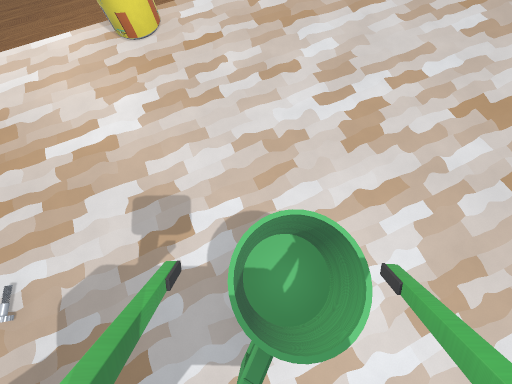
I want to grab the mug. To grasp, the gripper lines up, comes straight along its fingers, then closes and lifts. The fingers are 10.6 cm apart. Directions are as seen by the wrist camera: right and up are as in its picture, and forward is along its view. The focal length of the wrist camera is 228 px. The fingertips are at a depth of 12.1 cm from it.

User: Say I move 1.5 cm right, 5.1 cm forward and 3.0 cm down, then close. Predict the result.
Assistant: It's held firmly, and lifts cleanly.
